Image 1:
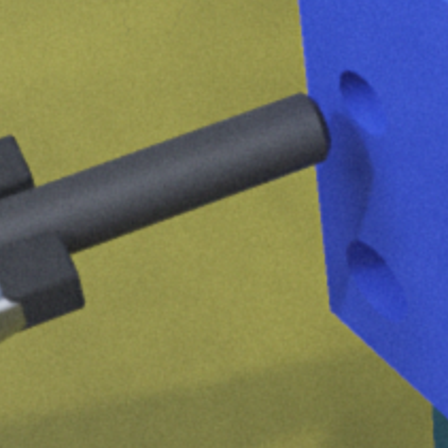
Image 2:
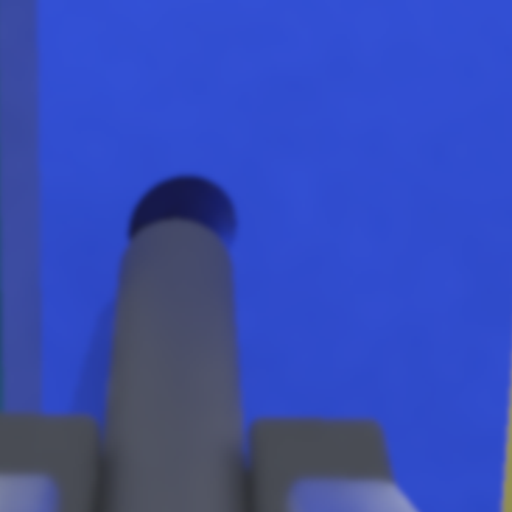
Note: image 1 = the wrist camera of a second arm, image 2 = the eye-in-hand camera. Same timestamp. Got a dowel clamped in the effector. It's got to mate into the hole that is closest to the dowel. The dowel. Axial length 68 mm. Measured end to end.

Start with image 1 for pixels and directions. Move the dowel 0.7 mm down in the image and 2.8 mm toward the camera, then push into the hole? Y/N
No. Swing the dowel's rear end 12° down in the image and 10° toward the camera, pivoting on its leading end. Then make that move, and slide it straight in.
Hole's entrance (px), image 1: (363, 103)
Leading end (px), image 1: (320, 124)
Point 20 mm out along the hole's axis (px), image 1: (253, 171)
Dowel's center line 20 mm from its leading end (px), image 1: (191, 170)
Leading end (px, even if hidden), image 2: (176, 269)
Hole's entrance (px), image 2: (182, 228)
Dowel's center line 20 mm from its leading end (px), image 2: (174, 355)
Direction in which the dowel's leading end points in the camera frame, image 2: [0.02, -0.33, 0.94]
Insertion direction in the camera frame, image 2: [-0.25, -0.32, 0.91]
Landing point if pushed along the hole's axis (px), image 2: (159, 247)
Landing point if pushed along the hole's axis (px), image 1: (353, 103)
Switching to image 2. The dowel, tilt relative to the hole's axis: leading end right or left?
Right
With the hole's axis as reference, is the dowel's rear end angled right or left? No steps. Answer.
Left
